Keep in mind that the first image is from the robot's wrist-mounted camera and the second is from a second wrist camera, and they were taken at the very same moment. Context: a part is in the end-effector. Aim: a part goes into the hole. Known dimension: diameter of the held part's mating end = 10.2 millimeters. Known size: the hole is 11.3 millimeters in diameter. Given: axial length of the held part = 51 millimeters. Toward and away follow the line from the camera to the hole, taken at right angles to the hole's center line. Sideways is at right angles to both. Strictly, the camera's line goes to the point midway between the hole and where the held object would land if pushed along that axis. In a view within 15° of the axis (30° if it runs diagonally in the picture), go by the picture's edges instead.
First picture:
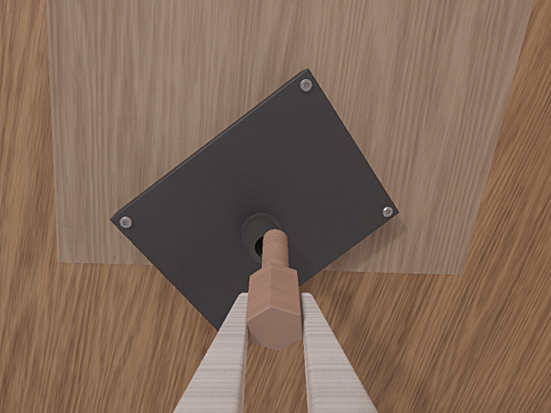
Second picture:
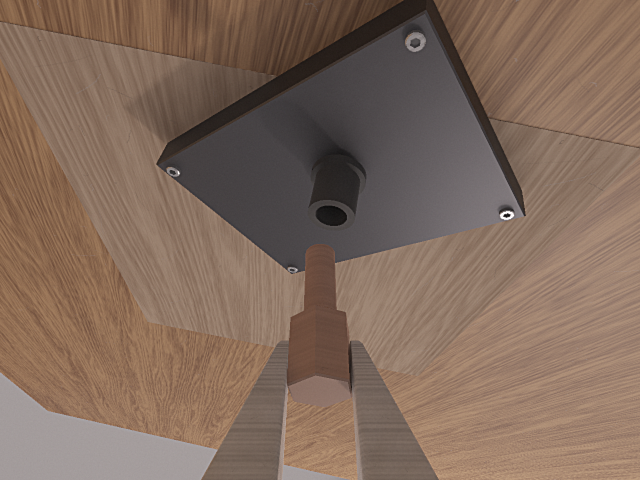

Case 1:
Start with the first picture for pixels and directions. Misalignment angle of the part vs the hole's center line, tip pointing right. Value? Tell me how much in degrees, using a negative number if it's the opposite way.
12.5
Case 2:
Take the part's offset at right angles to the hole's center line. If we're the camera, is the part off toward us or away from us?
toward us
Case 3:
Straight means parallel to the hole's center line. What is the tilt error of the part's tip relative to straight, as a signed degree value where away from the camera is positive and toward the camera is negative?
-7.1°
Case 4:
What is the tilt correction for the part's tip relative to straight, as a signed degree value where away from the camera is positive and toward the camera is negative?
+7.1°
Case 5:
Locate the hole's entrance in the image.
(266, 247)
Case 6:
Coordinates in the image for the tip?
(275, 239)
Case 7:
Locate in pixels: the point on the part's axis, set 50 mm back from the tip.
(275, 327)
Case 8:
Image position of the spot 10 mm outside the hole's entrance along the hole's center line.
(270, 255)
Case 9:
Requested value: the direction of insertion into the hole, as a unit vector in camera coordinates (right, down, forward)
[-0.16, -0.27, 0.95]
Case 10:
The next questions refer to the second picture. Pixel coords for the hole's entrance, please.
(331, 216)
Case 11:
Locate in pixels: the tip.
(320, 254)
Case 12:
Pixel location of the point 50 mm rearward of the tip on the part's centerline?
(320, 389)
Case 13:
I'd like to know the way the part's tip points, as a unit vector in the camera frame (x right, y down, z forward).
[0.00, -0.69, 0.72]
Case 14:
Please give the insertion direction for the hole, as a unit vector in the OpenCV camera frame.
[0.16, -0.80, 0.57]
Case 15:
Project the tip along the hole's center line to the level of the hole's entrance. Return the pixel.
(325, 228)
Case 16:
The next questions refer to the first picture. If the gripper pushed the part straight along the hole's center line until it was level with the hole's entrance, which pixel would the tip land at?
(271, 230)
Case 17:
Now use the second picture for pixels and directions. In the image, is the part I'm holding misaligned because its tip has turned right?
No
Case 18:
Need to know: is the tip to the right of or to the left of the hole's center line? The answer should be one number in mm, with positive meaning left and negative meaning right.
1.2
